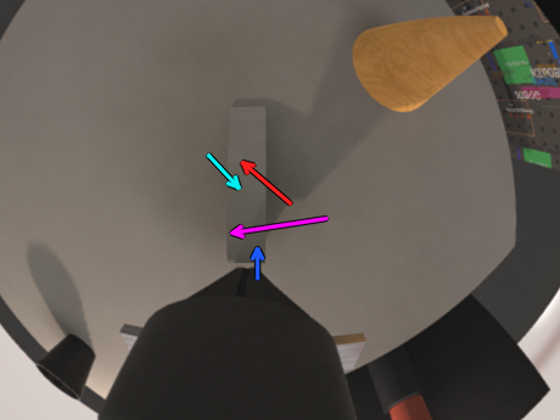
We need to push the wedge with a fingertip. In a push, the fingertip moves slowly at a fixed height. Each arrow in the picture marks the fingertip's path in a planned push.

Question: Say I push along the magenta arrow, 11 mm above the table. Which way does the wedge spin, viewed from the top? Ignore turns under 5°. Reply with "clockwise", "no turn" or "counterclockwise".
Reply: clockwise
